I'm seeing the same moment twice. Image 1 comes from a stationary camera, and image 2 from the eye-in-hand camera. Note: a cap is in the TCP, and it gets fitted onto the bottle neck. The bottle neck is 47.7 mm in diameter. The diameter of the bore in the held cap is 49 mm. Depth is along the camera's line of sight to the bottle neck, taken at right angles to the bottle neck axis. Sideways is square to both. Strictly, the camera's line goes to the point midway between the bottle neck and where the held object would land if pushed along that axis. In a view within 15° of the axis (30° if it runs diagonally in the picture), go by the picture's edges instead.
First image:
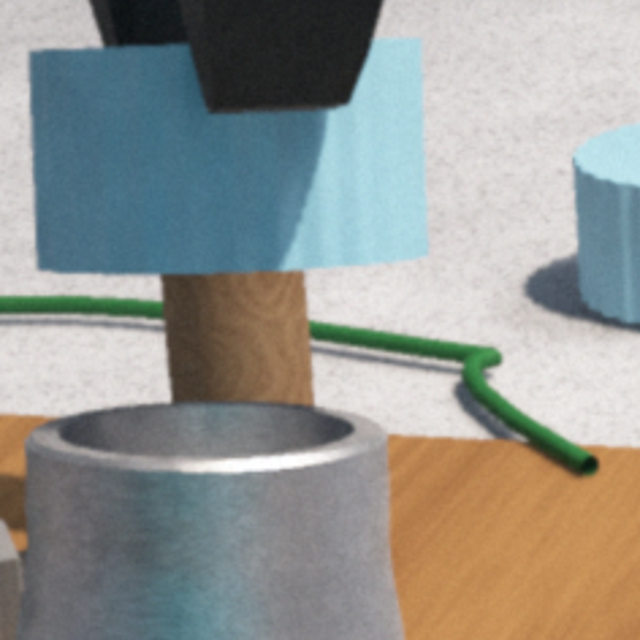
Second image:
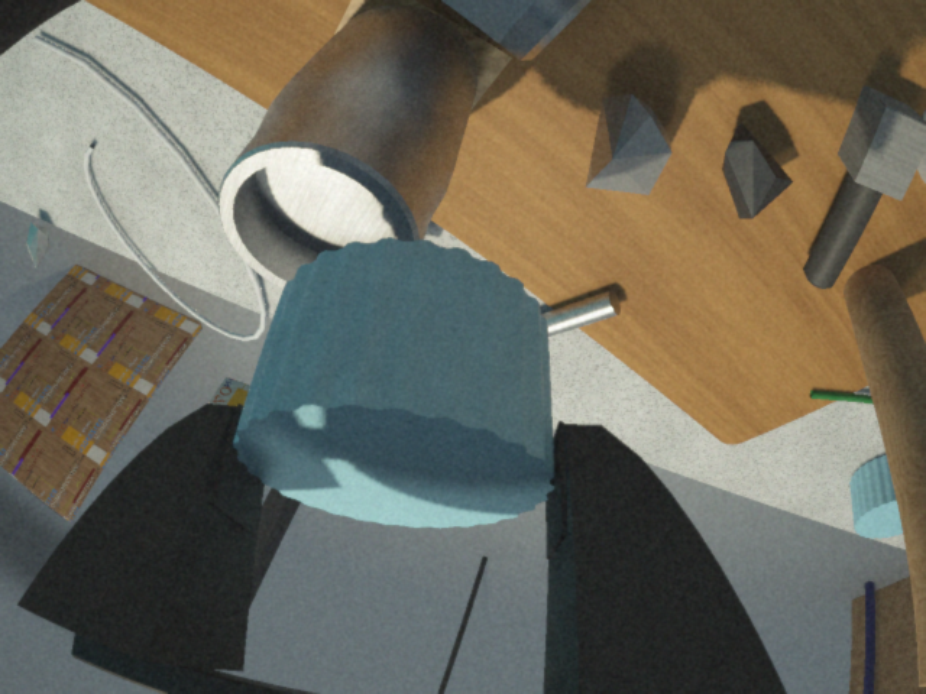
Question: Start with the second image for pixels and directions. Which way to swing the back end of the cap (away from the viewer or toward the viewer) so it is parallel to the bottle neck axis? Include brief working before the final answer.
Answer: Leading end at (411, 339)
20 mm back along its center line: (398, 431)
If it were straight, that would be at (389, 430)
The difference has a component of 1.9 px toward the viewer
At about 2.48 px/mm, that's 1.9 / 2.48 = 0.8 mm
Its back end leans asin(0.8 / 20) = 2° that way, so its leading end points away from the viewer
=> away
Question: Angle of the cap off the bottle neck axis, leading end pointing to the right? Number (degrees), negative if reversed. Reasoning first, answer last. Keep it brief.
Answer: Leading end at (411, 339)
20 mm back along its center line: (398, 431)
If it were straight, that would be at (389, 430)
The difference has a component of 8.4 px to the right
At about 5.62 px/mm, that's 8.4 / 5.62 = 1.5 mm
Its back end leans asin(1.5 / 20) = 4° that way, so its leading end points to the left
=> -4
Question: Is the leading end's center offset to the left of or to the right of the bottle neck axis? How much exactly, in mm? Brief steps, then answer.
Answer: Leading end at (411, 339), bottle neck at (312, 235)
Gap along the axis ≈ 18.7 mm
Pushed straight on, it lands at (428, 271)
Its miss has a component of 121.6 px to the right
Scale that way ≈ 4.56 px/mm
Offset = 121.6 / 4.56 = 26.7 mm
=> right, 26.7 mm
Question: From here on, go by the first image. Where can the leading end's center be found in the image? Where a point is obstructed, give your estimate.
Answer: (233, 261)
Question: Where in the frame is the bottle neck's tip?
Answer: (206, 430)
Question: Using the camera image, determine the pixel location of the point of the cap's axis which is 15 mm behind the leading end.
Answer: (229, 152)
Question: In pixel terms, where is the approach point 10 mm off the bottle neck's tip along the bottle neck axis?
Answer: (205, 355)
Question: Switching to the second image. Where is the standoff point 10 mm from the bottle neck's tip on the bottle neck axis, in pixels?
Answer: (296, 268)
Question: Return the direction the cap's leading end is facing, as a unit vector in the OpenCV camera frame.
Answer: [0.06, -0.81, 0.59]
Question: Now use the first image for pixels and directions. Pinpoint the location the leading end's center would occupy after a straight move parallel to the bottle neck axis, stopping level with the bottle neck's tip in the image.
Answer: (235, 396)
